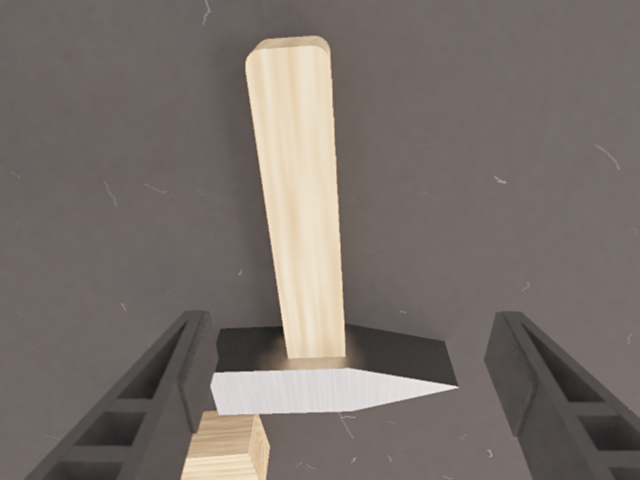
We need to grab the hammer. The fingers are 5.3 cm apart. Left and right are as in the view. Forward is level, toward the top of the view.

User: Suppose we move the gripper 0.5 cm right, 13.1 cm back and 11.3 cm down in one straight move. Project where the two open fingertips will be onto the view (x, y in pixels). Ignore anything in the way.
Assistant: (295, 365) and (389, 365)

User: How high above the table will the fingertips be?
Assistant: 0.6 cm

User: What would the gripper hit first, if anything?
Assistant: The hammer

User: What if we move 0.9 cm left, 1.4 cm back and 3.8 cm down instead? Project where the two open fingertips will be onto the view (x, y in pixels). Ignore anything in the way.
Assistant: (216, 275) and (404, 276)

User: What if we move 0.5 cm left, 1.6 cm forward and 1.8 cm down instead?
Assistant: (201, 218) and (454, 218)

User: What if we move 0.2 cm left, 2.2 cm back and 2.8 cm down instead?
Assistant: (238, 319) and (432, 320)
